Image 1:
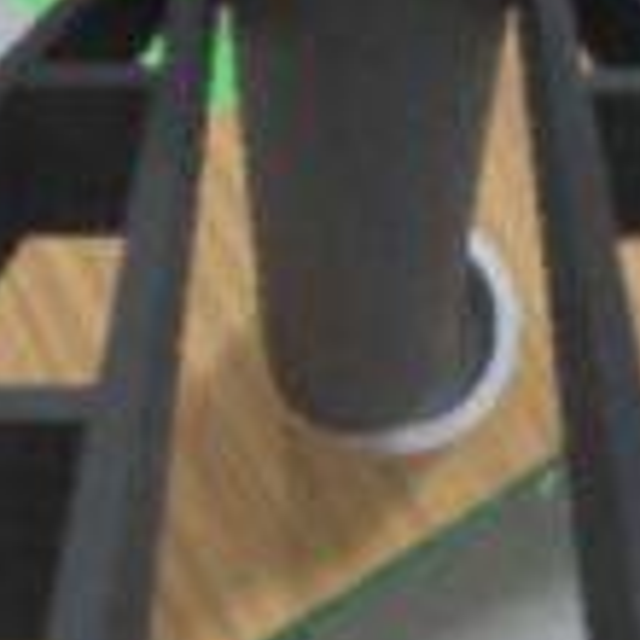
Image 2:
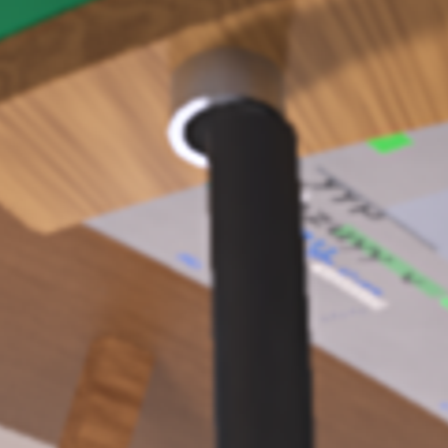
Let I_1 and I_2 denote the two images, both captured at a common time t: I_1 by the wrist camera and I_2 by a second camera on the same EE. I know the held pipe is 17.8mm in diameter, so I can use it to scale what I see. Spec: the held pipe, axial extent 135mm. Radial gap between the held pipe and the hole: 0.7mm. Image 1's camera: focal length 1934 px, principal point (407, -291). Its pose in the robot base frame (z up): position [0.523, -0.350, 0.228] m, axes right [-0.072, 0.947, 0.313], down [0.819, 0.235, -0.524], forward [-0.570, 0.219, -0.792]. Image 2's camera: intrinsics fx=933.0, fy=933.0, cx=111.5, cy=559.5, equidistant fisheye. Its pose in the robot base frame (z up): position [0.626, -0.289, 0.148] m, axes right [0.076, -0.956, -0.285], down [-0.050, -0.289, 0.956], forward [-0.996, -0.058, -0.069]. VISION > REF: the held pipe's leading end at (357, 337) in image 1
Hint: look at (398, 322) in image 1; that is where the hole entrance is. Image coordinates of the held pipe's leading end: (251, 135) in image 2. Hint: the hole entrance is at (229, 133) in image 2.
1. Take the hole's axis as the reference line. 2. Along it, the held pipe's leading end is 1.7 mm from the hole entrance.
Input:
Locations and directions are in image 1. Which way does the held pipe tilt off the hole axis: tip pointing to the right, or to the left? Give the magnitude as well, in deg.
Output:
right, 1°
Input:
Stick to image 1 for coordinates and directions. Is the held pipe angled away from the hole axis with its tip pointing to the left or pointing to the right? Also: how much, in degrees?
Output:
right, 1°
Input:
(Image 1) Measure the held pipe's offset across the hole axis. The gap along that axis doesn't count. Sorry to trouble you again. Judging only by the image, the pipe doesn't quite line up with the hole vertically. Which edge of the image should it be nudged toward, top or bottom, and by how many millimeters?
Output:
Top, 2 mm
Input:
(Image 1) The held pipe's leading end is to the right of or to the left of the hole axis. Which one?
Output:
left
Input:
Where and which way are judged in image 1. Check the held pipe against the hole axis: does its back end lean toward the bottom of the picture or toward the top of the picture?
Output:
up
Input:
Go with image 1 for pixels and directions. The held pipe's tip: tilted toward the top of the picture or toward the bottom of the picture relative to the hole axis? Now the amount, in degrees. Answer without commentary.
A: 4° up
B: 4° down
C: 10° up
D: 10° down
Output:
D
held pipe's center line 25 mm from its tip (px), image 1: (360, 251)
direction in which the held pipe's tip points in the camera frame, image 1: [-0.03, 0.56, 0.83]
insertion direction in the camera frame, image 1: [-0.05, 0.41, 0.91]
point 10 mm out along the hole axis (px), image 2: (232, 173)
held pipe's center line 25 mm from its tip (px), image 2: (257, 252)
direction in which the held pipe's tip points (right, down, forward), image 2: [0.00, -1.00, 0.06]
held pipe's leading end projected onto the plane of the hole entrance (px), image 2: (250, 129)
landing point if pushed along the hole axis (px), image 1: (357, 339)
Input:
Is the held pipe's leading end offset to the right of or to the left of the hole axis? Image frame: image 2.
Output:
right
